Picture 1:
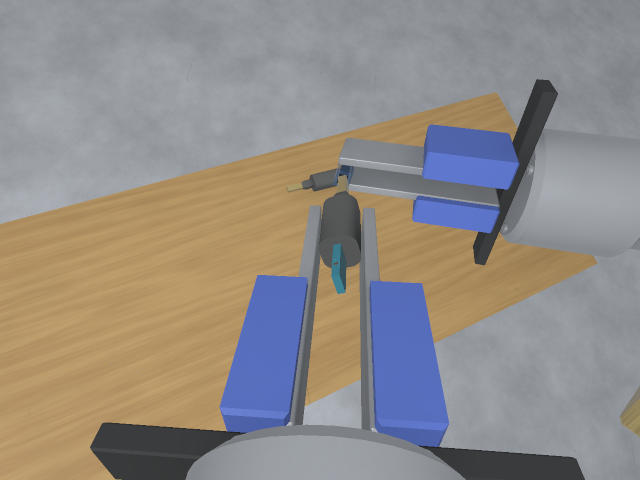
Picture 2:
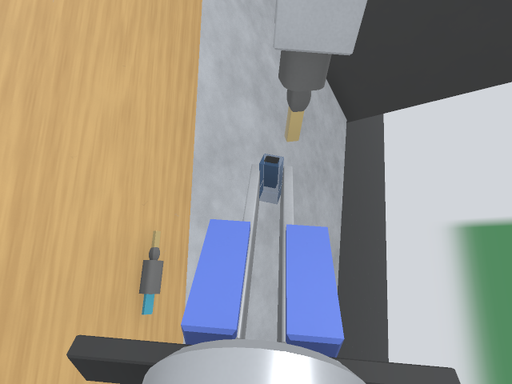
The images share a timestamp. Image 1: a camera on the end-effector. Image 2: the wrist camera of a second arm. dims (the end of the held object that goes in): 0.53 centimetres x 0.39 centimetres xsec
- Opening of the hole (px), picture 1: (342, 179)
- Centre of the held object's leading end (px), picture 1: (343, 180)
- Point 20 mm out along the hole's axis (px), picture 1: (337, 202)
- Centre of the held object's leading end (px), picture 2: (291, 138)
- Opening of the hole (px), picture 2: (271, 159)
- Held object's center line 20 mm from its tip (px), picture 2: (298, 95)
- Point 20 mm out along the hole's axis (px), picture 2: (273, 119)
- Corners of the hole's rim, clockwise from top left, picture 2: (266, 155), (279, 157), (277, 163), (263, 161)
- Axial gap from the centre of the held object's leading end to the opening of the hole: 12 mm
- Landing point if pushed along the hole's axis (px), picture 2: (289, 162)
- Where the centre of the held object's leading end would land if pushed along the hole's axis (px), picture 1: (346, 167)
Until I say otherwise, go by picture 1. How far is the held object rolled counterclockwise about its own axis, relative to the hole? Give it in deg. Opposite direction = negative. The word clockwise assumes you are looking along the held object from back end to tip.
30
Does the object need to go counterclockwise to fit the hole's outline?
No
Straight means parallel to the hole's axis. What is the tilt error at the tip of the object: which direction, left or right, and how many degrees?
Left, 5°
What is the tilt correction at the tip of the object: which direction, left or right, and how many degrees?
Right, 5°
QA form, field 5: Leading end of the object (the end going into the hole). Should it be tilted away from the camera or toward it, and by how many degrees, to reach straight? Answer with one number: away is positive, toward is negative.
-4°
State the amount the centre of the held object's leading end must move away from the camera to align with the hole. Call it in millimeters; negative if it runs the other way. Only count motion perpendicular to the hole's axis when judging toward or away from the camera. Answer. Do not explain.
8
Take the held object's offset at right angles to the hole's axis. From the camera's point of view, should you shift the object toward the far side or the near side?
The far side
